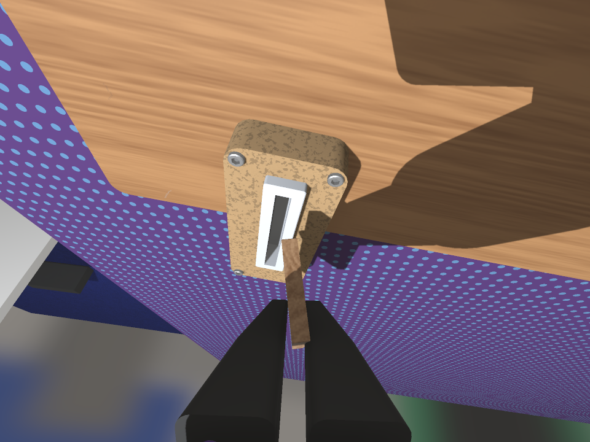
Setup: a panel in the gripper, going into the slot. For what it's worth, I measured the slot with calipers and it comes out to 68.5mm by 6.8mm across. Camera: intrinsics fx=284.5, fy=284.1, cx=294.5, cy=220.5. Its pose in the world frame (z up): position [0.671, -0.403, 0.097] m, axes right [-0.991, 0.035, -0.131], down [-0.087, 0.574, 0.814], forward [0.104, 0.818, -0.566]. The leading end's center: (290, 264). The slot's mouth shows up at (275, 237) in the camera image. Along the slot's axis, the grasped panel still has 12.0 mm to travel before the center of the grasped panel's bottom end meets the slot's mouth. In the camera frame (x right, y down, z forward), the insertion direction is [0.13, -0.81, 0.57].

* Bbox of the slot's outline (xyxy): [264, 195, 291, 266]
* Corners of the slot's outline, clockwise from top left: (275, 195), (291, 198), (275, 266), (264, 264)
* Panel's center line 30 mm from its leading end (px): (297, 328)
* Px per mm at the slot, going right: 2.0
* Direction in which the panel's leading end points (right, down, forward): [-0.11, -0.89, 0.43]
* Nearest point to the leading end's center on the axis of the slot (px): (271, 258)
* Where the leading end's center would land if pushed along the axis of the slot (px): (293, 243)
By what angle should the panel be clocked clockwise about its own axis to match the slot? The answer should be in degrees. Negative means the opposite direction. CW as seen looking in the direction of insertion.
9
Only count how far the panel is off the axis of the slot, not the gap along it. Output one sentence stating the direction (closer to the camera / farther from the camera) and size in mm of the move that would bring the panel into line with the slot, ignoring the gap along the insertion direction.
Move it 2.8 mm closer to the camera.
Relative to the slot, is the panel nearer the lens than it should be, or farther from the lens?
Farther
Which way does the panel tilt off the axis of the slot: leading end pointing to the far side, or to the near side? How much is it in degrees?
Near side, 8°
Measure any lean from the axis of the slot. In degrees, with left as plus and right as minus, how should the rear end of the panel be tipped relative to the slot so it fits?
+15°
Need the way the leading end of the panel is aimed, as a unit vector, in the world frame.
[0.24, -0.17, -0.96]
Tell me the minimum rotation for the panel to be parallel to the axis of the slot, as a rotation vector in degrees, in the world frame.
[10, 14, 0]
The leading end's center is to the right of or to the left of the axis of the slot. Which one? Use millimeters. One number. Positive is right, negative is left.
9.7
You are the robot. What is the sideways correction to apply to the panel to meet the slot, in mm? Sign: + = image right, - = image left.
-9.7 mm
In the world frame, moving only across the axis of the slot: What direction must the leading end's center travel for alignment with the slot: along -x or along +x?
+x
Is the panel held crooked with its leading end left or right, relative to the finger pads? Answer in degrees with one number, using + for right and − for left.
-8
